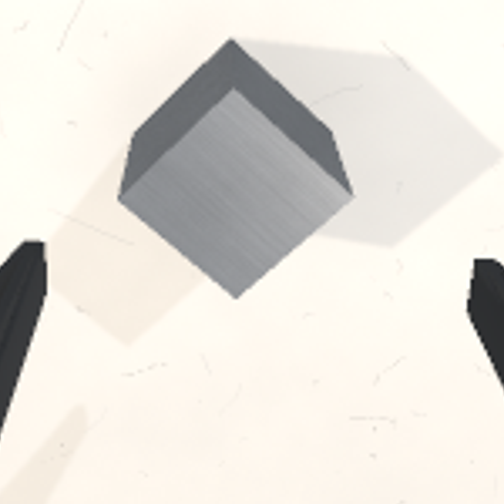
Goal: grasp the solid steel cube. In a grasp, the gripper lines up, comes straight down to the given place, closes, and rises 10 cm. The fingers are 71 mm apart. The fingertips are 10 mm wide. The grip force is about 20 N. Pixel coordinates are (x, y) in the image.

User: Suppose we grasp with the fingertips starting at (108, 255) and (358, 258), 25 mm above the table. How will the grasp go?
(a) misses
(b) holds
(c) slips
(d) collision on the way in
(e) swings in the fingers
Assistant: c
